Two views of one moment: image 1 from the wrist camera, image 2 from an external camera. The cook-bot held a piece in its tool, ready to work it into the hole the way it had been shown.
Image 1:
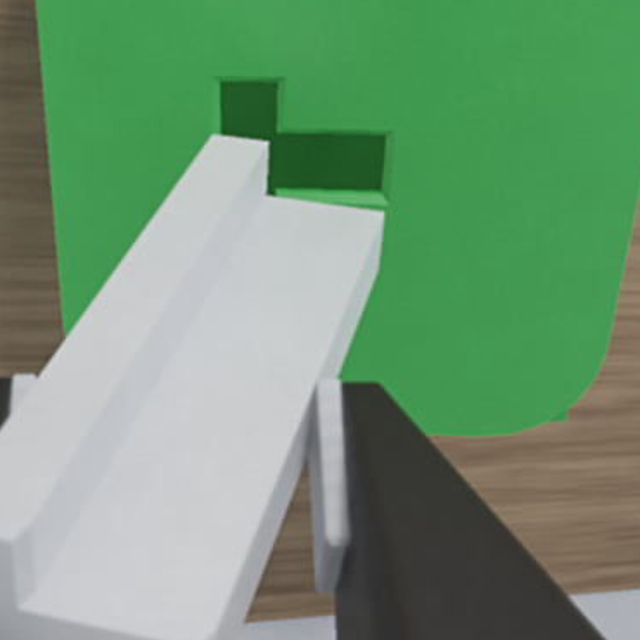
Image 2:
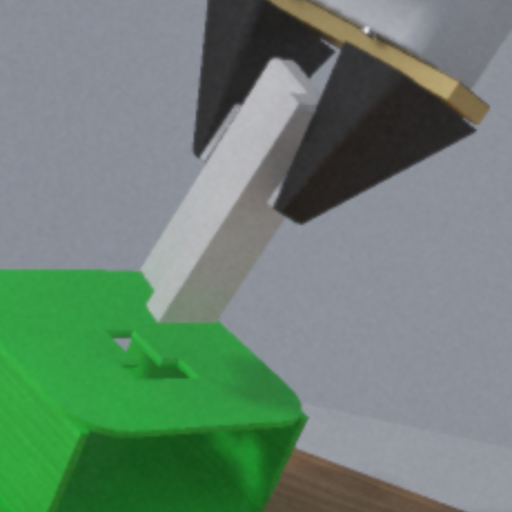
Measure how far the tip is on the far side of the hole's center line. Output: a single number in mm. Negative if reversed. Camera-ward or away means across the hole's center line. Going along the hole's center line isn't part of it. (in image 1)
-0.4
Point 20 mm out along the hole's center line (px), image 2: (169, 296)
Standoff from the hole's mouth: 19.1 mm
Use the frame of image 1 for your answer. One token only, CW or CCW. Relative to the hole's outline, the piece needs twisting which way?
CCW
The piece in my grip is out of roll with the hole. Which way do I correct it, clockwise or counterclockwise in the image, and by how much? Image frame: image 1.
Counterclockwise, by 2°.
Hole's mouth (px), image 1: (301, 166)
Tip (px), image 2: (166, 298)
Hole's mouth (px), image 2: (143, 354)
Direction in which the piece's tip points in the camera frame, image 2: [-0.43, 0.74, 0.51]
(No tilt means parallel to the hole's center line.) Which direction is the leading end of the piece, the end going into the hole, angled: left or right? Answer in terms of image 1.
right
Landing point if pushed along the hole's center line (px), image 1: (301, 163)
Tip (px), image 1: (296, 225)
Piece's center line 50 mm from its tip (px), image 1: (182, 447)
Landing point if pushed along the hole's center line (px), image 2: (142, 354)
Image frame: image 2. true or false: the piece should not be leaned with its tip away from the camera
true
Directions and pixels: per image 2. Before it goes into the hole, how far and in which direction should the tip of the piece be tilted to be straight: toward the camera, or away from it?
7° toward the camera
